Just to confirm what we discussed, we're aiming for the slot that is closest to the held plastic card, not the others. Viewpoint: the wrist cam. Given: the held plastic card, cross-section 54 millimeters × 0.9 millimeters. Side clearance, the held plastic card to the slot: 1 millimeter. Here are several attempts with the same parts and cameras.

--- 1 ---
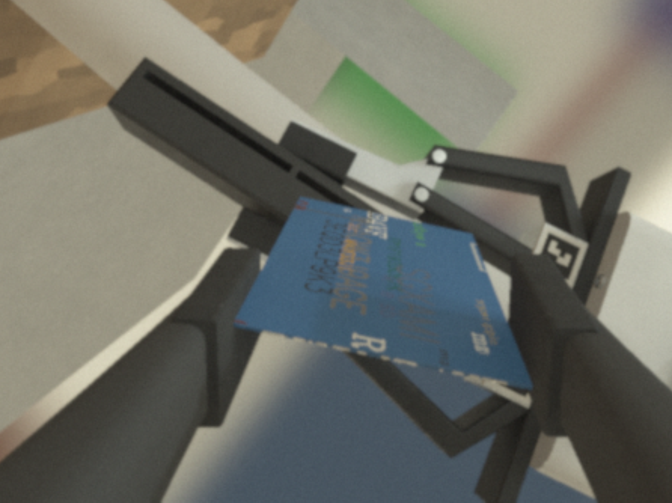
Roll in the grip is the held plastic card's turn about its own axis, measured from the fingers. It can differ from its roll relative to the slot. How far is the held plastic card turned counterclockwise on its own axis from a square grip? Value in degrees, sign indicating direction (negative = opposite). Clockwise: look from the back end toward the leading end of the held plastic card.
-11.4

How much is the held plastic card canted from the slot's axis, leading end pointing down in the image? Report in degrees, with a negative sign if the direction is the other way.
-23.0

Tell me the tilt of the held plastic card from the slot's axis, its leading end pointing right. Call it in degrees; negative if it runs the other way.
12.3

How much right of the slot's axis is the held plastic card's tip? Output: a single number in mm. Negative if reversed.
2.5

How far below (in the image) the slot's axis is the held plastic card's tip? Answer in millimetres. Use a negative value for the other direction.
0.3

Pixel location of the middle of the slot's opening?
(368, 220)

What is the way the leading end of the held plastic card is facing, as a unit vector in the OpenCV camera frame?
[0.02, -0.17, 0.98]

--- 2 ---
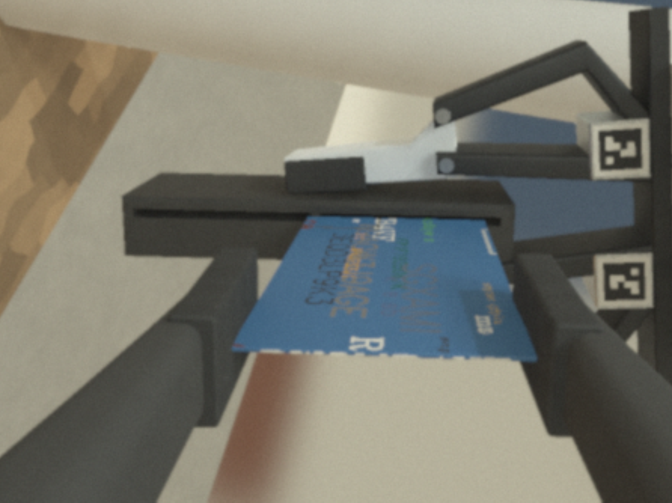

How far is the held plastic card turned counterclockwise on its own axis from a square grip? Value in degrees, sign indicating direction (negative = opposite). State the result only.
0.5

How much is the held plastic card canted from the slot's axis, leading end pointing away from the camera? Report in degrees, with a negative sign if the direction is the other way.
0.7

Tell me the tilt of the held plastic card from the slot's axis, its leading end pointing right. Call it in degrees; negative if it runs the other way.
1.5

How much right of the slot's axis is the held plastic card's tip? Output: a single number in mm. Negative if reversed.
-4.4

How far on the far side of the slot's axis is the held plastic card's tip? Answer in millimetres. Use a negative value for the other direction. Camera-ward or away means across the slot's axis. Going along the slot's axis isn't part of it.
-0.4

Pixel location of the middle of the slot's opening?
(409, 219)

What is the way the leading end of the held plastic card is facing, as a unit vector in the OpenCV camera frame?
[0.06, -0.16, 0.99]

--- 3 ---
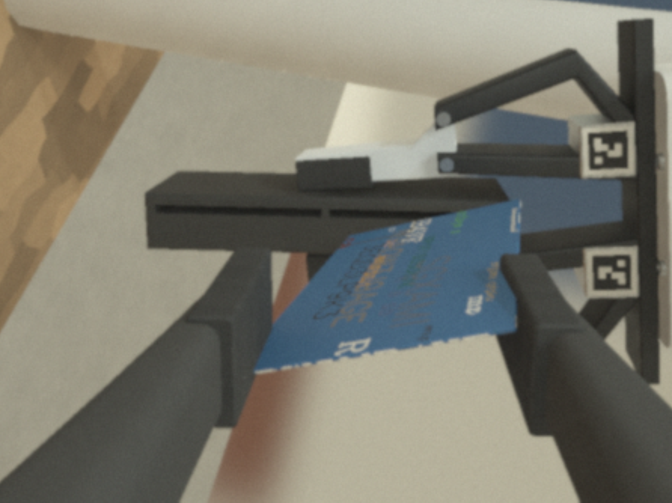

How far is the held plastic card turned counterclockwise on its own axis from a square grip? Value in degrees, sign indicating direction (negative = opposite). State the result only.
17.0

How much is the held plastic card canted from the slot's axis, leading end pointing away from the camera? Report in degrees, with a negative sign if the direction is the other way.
1.9

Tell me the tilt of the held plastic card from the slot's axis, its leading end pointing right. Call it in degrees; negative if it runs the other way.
10.8

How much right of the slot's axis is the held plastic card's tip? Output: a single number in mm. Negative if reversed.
5.9

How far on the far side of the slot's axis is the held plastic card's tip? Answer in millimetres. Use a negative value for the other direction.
-3.0

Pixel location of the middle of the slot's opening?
(412, 215)

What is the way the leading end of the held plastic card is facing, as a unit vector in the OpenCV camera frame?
[0.22, -0.16, 0.96]

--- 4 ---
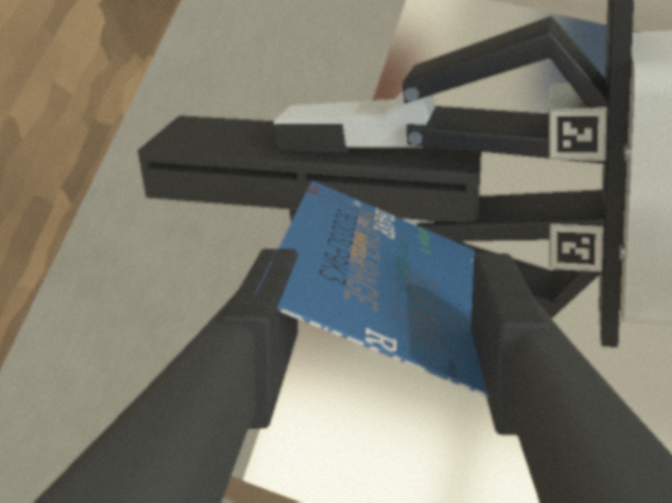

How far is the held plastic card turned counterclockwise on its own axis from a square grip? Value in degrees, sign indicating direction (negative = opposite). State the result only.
-22.8

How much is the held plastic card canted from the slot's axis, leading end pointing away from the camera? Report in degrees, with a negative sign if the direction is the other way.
16.2

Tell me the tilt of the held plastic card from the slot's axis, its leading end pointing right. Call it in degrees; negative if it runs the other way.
-4.2

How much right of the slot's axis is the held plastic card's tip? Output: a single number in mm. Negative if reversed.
6.1

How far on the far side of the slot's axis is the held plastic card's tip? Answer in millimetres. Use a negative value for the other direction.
-2.2

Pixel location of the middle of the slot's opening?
(383, 182)

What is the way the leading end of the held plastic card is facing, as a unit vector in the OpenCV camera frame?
[0.02, -0.17, 0.98]

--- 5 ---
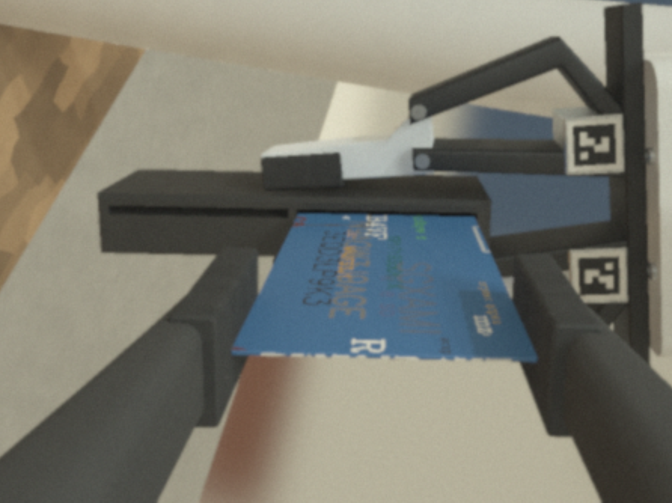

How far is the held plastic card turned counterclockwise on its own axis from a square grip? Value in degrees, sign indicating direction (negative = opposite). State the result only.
0.0

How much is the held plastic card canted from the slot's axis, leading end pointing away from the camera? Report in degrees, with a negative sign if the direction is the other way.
0.0

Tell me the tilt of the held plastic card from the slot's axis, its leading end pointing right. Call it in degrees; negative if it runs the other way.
0.0

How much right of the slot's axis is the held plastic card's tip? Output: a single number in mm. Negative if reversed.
0.0

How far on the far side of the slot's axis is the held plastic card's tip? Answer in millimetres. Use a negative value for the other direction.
0.0

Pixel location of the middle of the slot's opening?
(386, 215)

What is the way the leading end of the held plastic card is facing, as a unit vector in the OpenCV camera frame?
[0.02, -0.17, 0.98]

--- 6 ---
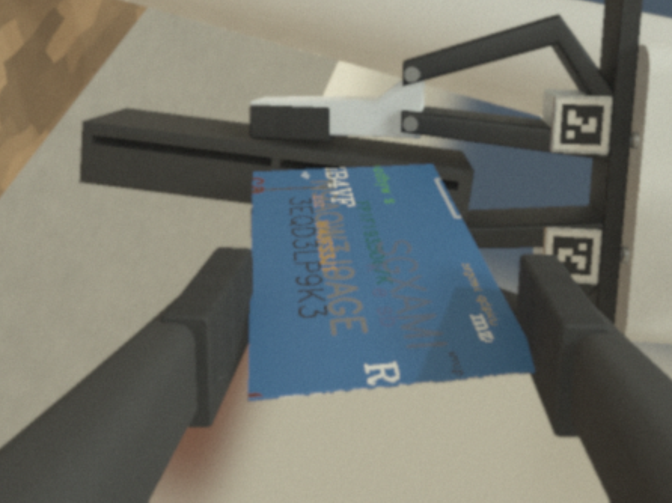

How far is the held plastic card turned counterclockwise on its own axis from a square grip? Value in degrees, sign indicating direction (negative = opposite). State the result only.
-1.4

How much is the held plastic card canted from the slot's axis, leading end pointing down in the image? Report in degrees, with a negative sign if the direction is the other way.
-14.7

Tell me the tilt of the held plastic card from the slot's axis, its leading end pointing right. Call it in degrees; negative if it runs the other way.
-10.4

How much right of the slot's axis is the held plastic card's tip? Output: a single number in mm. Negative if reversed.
-7.0

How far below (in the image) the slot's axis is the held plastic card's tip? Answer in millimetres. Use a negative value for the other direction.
-3.2

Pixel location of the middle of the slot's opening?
(368, 174)

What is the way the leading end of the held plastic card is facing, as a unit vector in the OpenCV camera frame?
[-0.16, -0.41, 0.90]

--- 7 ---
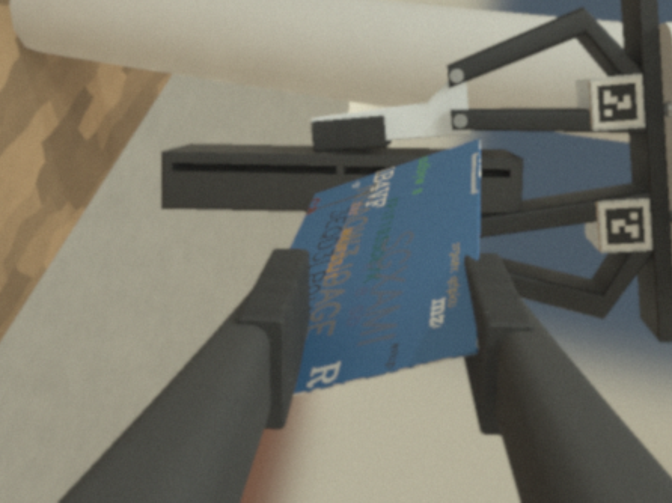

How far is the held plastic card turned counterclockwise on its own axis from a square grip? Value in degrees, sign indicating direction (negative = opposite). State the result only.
25.2

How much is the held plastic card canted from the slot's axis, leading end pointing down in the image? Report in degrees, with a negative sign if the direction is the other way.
-20.3

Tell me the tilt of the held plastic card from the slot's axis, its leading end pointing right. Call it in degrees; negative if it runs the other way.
7.6

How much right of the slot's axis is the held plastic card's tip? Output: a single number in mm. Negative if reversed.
-11.1

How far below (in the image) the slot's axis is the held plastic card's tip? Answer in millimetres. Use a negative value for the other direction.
-4.0

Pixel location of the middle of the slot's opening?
(427, 171)

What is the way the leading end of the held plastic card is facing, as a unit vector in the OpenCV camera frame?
[0.15, -0.42, 0.90]

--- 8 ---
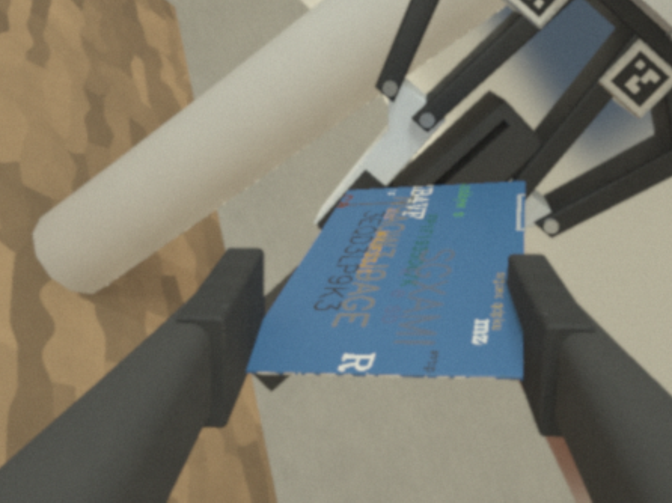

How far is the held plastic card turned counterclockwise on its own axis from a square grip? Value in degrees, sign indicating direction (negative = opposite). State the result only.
9.3

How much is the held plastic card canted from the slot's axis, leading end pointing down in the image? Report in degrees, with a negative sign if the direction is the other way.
-9.3

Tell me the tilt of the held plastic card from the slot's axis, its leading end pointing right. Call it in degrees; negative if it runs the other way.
11.4

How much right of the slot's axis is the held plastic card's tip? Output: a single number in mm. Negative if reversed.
-2.6

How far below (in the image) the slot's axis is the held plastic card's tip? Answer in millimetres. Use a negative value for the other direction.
-0.7

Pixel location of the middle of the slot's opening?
(439, 183)

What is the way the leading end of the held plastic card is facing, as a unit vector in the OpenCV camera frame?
[0.22, -0.33, 0.92]
